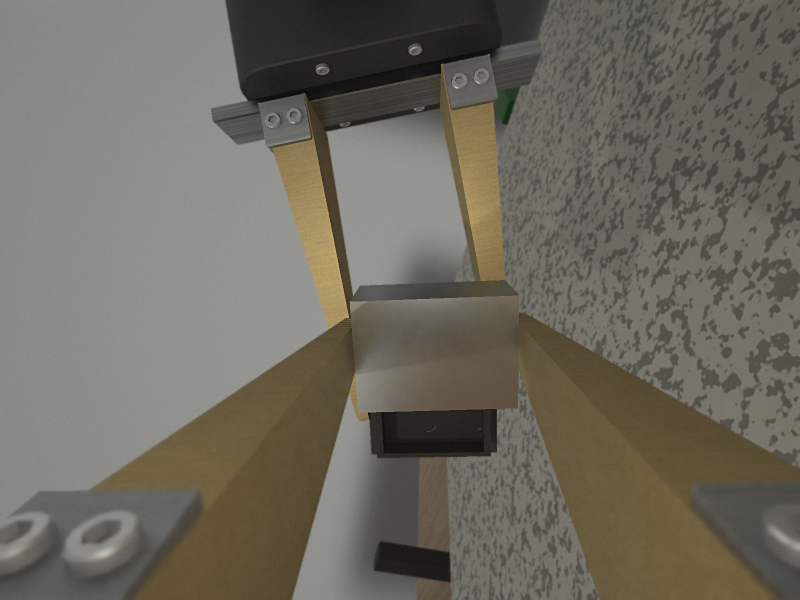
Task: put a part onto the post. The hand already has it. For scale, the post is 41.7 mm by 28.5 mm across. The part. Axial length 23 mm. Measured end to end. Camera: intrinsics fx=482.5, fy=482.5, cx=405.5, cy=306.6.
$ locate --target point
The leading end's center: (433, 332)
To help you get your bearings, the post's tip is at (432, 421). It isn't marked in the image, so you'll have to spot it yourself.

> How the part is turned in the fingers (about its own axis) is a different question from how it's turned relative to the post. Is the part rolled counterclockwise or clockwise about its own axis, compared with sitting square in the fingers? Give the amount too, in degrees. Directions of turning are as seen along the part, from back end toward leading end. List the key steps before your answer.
Across its leading end, its midline runs from (363, 335) to (505, 330)
Square in the fingers, that would run from (363, 335) to (505, 330)
So it's rolled about 0°
=> 0°
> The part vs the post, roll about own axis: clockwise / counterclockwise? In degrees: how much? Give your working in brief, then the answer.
Across its leading end, its midline runs from (363, 335) to (505, 330)
Matched to the post, that would run from (363, 335) to (505, 330)
So it's rolled about 0°
=> 0°
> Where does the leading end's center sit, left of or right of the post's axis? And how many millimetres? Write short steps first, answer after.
Leading end at (433, 332), post at (432, 421)
Gap along the axis ≈ 7.1 mm
Pushed straight on, it lands at (433, 327)
Its miss has a component of 2.7 px right
Scale that way ≈ 2.83 px/mm
Offset = 2.7 / 2.83 = 1.0 mm
=> Right, 1.0 mm
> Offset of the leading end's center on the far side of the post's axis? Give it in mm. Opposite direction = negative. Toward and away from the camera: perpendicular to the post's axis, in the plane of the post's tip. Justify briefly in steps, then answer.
Leading end at (433, 332), post at (432, 421)
Gap along the axis ≈ 7.1 mm
Pushed straight on, it lands at (433, 327)
Its miss has a component of 93.8 px toward the camera
Scale that way ≈ 2.68 px/mm
Offset = 93.8 / 2.68 = 35.0 mm
=> -35.0
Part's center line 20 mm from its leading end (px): (435, 352)
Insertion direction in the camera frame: [0.05, -0.21, 0.98]
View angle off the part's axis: 17°
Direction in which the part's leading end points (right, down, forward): [0.03, -0.24, 0.97]
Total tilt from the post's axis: 2°
